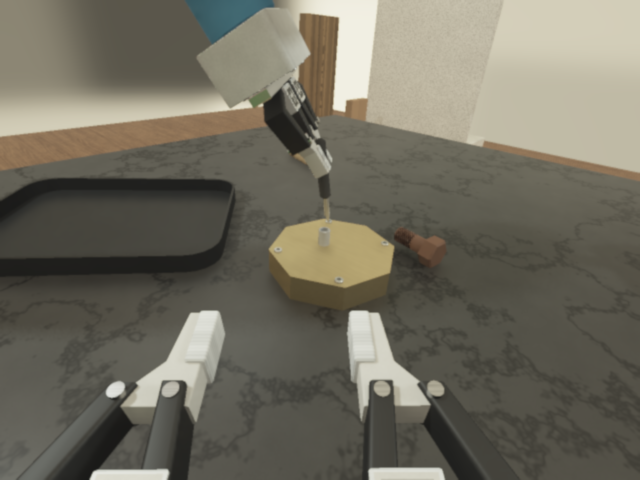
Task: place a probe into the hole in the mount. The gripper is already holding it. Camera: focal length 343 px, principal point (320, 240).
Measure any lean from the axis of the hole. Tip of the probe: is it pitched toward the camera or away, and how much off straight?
Away, 3°
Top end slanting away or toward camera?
toward
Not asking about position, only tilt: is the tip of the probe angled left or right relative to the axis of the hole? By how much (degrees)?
Right, 9°
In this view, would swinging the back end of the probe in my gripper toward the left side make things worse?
Yes
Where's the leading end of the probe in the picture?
(328, 222)
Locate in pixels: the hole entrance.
(324, 229)
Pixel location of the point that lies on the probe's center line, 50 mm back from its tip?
(322, 166)
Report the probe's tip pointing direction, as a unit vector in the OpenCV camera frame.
[0.10, 0.83, 0.55]
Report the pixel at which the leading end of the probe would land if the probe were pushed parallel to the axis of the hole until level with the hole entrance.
(327, 229)
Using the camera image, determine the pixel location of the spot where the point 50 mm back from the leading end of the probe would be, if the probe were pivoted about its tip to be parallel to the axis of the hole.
(332, 165)
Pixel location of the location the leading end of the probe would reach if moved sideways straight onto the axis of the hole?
(325, 221)
